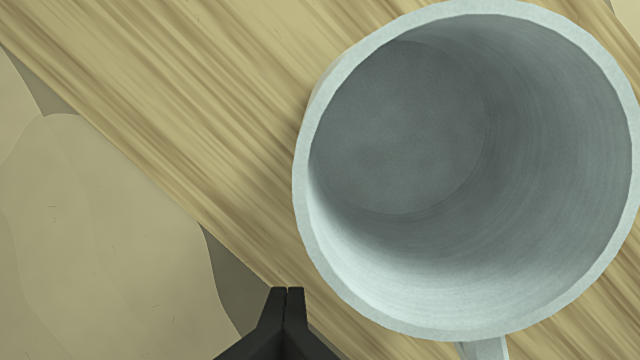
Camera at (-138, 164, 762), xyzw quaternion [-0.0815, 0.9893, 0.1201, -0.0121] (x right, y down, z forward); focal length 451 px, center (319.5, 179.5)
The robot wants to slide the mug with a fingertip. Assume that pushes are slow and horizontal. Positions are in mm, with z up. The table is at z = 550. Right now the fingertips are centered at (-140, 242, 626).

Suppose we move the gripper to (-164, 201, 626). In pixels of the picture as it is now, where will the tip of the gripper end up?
(382, 200)

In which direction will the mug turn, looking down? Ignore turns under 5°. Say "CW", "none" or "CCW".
CW
